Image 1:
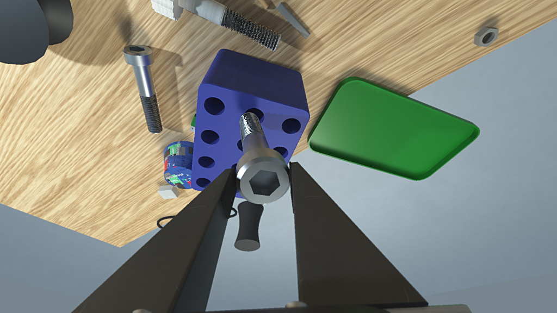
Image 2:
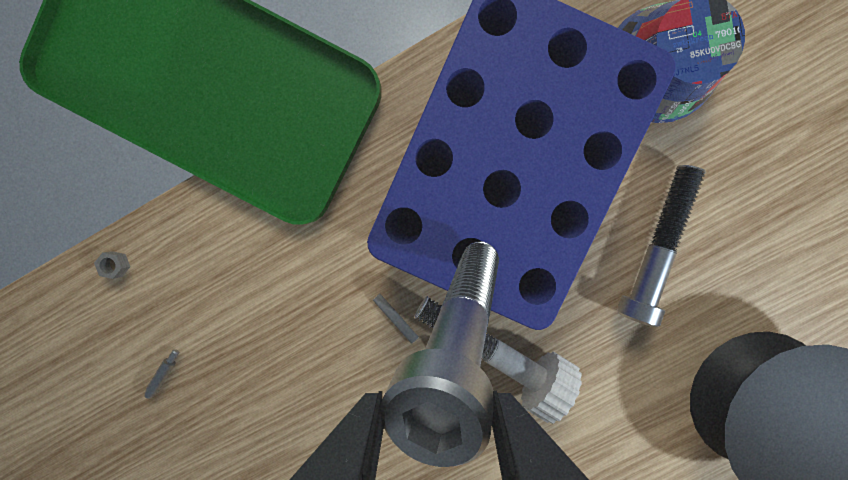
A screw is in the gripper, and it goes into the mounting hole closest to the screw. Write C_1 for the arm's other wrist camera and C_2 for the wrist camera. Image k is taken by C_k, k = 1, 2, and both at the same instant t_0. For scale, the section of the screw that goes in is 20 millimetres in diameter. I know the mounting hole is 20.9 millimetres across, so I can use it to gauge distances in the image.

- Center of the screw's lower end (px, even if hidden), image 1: [249, 121]
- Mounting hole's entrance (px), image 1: [254, 116]
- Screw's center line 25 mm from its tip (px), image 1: [251, 129]
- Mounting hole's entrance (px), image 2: [470, 256]
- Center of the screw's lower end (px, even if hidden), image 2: [480, 258]
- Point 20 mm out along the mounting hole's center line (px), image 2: [474, 260]
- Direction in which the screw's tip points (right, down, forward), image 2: [0.23, -0.34, 0.91]
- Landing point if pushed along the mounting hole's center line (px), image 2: [479, 256]
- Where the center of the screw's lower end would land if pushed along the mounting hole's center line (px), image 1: [249, 117]

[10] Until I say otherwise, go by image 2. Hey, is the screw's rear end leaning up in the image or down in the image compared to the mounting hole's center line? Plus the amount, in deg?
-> 16 deg down

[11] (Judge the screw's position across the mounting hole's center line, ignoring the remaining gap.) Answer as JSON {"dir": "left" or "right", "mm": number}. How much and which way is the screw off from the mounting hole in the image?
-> {"dir": "right", "mm": 4.8}

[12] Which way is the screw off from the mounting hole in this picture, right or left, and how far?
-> Right, 4.8 mm

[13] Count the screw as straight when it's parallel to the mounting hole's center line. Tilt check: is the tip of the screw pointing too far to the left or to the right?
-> right

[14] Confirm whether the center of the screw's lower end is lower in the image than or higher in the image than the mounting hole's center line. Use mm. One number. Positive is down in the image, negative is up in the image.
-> 0.0

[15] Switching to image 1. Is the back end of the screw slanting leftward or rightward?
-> It slants rightward.

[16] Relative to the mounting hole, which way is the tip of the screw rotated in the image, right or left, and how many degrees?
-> Left, 7 degrees
